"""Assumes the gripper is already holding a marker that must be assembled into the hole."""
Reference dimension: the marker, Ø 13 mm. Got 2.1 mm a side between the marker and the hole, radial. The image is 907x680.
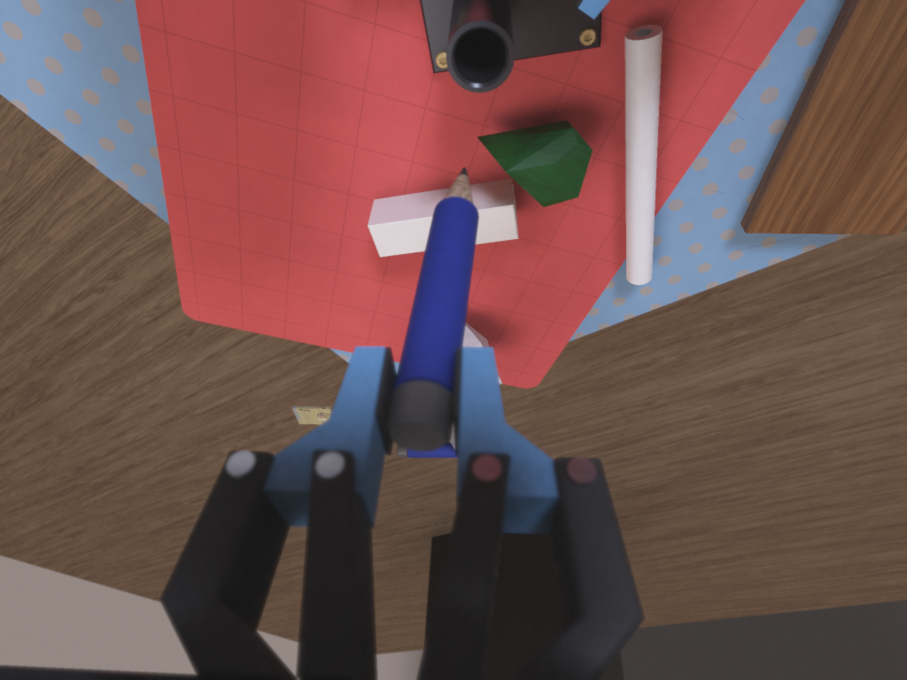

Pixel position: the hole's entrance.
(480, 58)
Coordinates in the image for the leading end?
(464, 169)
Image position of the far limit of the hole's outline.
(478, 84)
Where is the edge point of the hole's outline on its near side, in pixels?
(481, 29)
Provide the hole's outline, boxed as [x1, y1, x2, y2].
[454, 29, 506, 84]
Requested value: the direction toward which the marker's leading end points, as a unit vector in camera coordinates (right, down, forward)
[0.11, -0.74, 0.66]
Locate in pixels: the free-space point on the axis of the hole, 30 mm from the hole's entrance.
(479, 99)
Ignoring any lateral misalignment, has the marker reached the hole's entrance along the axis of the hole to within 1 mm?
No
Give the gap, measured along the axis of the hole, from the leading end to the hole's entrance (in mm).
34 mm
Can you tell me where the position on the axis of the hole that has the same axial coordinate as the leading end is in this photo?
(479, 105)
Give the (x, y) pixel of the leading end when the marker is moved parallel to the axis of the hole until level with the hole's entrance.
(467, 117)
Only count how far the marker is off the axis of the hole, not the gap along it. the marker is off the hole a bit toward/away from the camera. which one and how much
away, 20 mm
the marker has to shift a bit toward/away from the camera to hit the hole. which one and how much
toward, 20 mm
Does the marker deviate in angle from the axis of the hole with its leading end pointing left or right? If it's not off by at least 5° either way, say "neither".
neither
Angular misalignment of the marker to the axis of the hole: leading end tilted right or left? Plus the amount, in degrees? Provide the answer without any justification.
Right, 4°
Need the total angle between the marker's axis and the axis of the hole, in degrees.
4°
